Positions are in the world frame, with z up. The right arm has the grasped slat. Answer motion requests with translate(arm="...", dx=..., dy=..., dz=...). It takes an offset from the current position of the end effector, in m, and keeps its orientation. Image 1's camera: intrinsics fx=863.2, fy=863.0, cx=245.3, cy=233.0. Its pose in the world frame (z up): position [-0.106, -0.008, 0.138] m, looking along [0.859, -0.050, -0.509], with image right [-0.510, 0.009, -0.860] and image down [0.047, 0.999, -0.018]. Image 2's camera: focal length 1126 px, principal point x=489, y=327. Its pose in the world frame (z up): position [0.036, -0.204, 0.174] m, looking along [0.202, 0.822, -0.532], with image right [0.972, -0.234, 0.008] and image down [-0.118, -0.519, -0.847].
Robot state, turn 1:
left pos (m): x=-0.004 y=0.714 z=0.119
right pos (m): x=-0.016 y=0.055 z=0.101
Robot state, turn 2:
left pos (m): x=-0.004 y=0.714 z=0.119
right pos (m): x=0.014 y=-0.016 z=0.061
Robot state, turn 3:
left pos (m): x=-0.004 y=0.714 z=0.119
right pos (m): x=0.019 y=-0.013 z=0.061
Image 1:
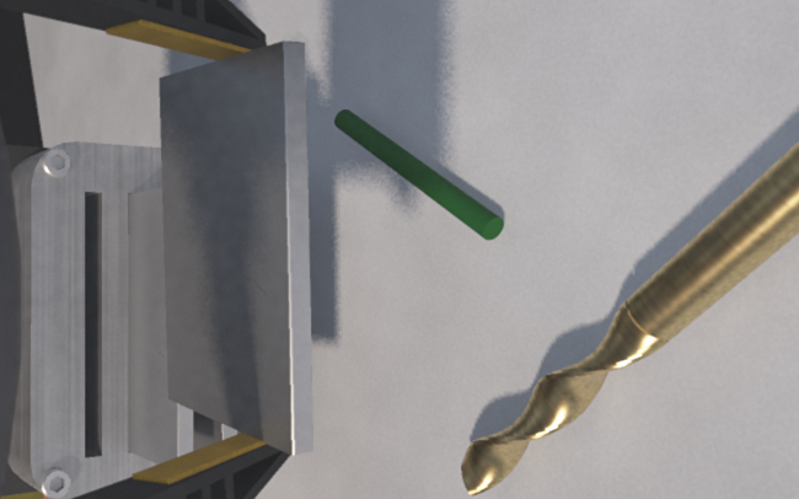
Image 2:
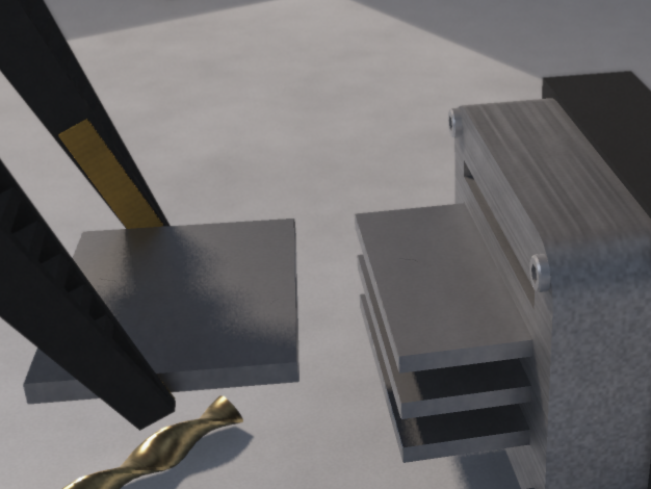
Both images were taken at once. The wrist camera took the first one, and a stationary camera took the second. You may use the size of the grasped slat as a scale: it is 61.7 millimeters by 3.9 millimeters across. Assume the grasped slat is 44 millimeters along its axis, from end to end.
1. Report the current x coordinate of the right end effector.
0.019 m
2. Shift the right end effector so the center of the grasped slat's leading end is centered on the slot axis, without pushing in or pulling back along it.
translate(arm="right", dx=0.000, dy=0.018, dz=0.000)
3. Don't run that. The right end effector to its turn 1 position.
translate(arm="right", dx=-0.035, dy=0.068, dz=0.040)
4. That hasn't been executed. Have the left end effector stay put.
translate(arm="left", dx=0.000, dy=0.000, dz=0.000)
